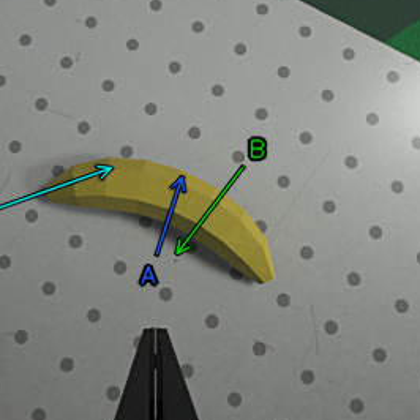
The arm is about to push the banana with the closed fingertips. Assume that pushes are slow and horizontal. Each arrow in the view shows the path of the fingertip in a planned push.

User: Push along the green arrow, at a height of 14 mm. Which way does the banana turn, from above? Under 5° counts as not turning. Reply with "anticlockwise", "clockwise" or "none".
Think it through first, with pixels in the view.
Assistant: The push goes from (242, 167) to (177, 253).
In the view, it goes mostly down.
The center of mass is at (168, 204).
The push's line passes right of the center of mass.
Pushing down, right of the center of mass, turns it clockwise.
Answer: clockwise
